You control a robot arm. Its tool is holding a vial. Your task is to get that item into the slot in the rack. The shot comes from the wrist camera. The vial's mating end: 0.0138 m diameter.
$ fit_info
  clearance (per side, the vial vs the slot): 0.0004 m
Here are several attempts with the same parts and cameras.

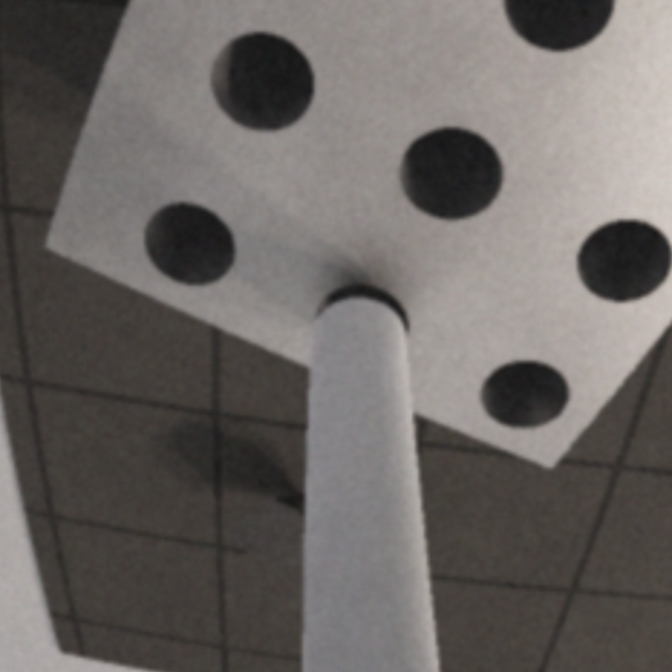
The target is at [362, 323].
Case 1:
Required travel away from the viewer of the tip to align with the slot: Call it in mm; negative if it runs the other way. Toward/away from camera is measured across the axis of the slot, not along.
2.0

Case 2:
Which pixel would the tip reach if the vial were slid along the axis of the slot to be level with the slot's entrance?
[361, 313]

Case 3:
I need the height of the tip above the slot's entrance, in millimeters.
5.3 mm

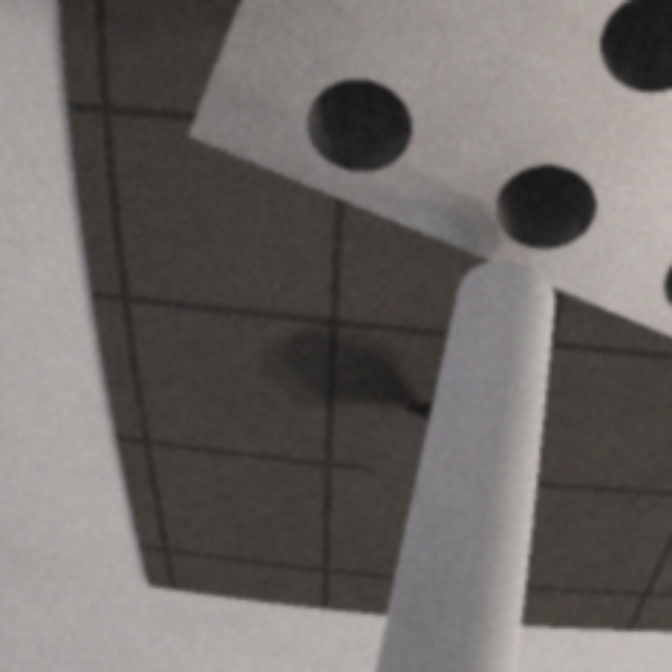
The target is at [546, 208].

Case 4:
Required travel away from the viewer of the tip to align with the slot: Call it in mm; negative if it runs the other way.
-9.4

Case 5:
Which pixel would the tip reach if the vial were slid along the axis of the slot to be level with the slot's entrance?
[505, 263]

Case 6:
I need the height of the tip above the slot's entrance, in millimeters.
7.6 mm

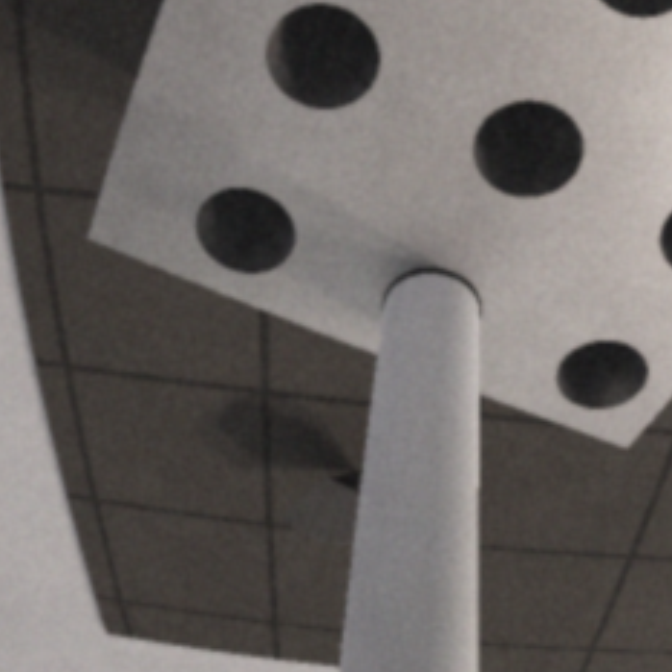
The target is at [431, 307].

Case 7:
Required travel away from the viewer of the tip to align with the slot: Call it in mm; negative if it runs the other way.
0.0

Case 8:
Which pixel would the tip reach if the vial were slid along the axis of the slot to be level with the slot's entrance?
[431, 307]

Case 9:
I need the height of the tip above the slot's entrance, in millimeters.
0.2 mm

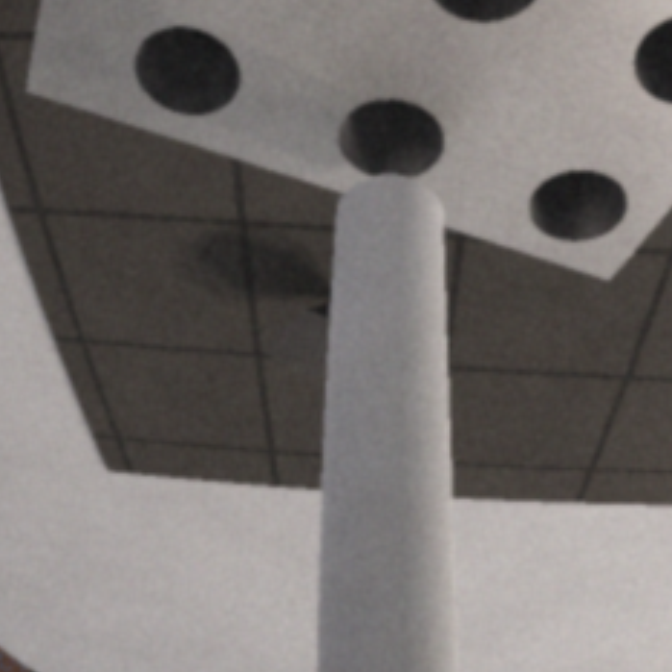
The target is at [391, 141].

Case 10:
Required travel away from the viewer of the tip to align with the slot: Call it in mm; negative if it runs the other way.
-3.3

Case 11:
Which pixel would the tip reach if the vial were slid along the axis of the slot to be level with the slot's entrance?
[394, 159]

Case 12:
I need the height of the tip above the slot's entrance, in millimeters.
9.7 mm

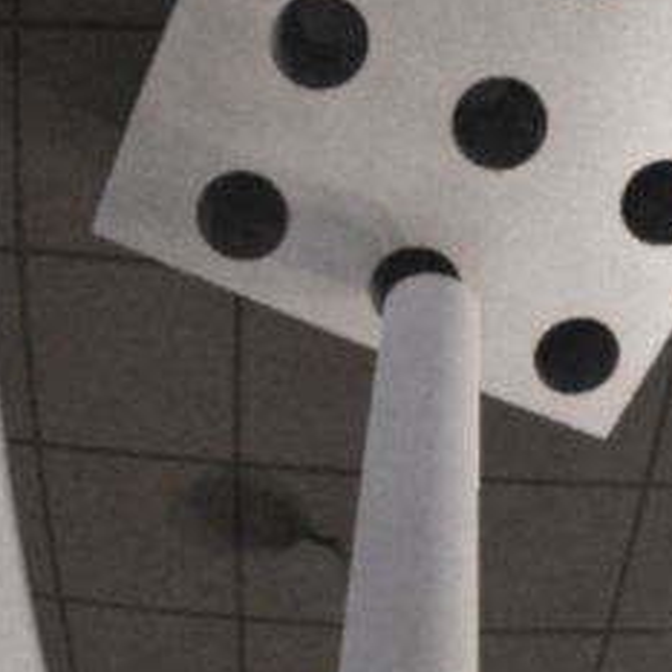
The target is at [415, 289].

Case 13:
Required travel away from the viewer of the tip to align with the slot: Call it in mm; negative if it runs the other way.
1.2

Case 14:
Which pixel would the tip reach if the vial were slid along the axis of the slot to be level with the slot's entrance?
[428, 281]

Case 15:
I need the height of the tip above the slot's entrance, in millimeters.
10.4 mm

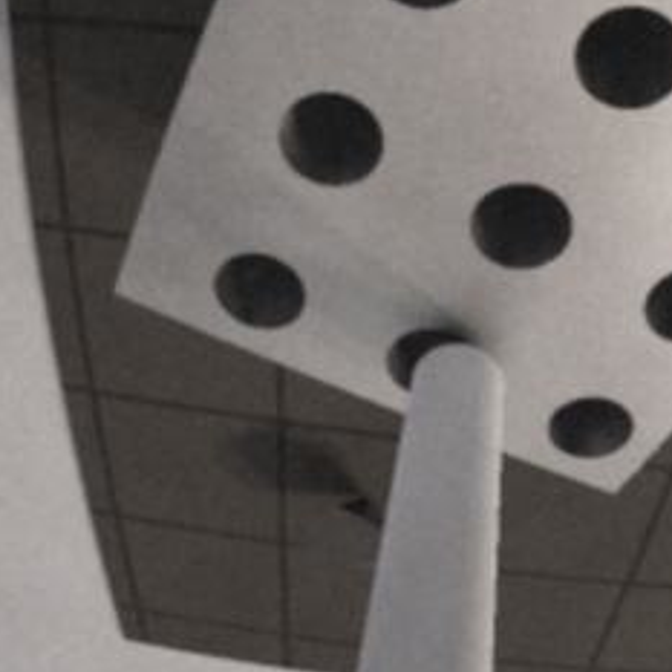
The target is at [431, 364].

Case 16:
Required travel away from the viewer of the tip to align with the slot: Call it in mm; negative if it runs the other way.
0.7

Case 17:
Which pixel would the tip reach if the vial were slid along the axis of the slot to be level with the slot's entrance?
[459, 363]

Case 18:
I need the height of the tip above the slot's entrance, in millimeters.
3.8 mm

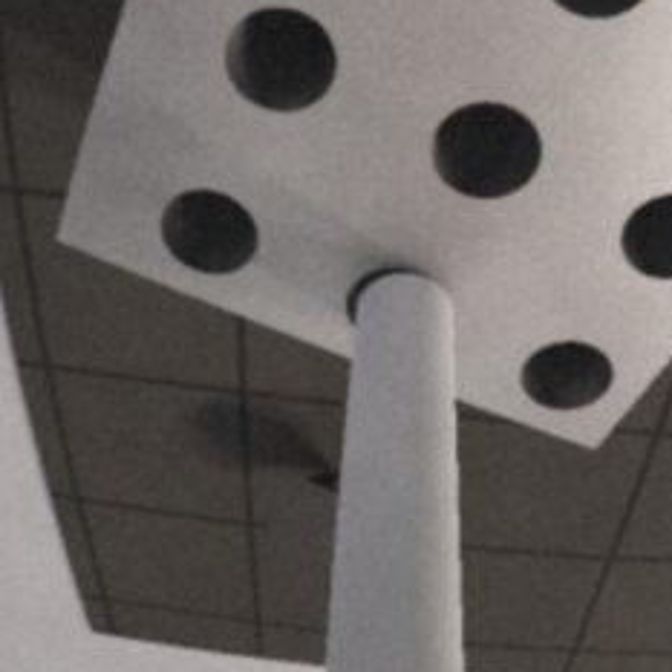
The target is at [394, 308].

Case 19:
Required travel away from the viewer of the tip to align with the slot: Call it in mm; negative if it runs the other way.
0.7

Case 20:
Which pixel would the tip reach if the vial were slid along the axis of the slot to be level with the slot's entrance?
[405, 306]

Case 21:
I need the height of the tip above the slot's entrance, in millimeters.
0.4 mm

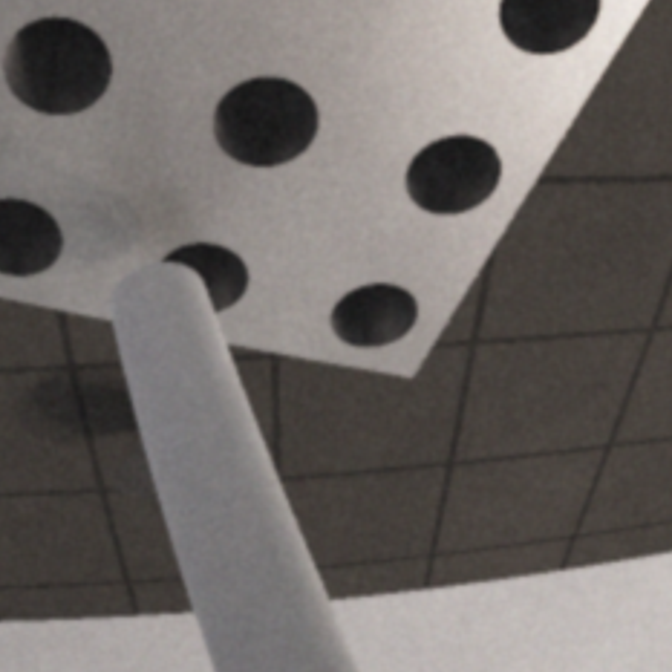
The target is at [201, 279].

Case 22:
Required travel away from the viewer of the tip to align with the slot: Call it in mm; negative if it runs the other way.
5.7

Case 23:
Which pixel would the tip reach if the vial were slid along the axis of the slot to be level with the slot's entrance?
[158, 250]

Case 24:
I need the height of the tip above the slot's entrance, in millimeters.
10.2 mm
